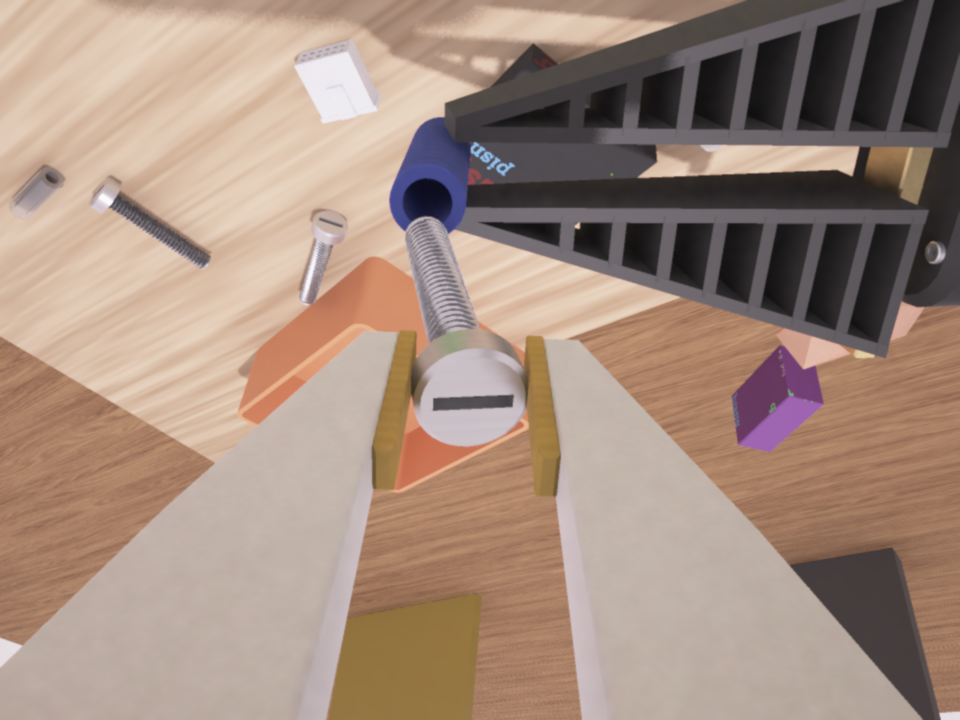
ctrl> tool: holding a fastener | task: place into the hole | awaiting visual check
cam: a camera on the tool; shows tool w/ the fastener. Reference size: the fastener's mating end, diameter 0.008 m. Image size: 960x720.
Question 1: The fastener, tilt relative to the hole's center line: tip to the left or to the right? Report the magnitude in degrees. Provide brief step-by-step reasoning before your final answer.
Tip at (425, 235)
50 mm back along its center line: (468, 385)
If it were straight, that would be at (398, 354)
The difference has a component of 76.2 px to the right
At about 7.73 px/mm, that's 76.2 / 7.73 = 9.9 mm
Its tail end leans asin(9.9 / 50) = 11° that way, so its tip points to the left
Final answer: 11 deg left

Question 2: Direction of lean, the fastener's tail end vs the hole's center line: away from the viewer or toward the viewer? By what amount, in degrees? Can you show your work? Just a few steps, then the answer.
Tip at (425, 235)
50 mm back along its center line: (468, 385)
If it were straight, that would be at (398, 354)
The difference has a component of 18.5 px away from the viewer
At about 6.89 px/mm, that's 18.5 / 6.89 = 2.7 mm
Its tail end leans asin(2.7 / 50) = 3° that way, so its tip points toward the viewer
Final answer: 3 deg away

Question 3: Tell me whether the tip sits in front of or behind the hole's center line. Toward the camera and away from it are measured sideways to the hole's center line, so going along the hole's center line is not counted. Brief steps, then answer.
Tip at (425, 235), hole at (427, 203)
Gap along the axis ≈ 0.9 mm
Pushed straight in, it lands at (426, 234)
Its miss has a component of 30.4 px away from the viewer
Scale that way ≈ 5.31 px/mm
Offset = 30.4 / 5.31 = 5.7 mm
Final answer: Behind

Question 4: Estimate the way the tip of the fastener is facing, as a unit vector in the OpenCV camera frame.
[-0.17, -0.53, 0.83]
